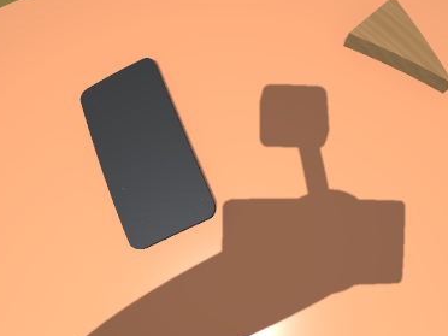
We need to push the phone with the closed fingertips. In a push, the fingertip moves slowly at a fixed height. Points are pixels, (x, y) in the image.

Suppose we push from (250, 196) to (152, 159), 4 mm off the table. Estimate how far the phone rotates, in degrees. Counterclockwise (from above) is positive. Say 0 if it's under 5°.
-22
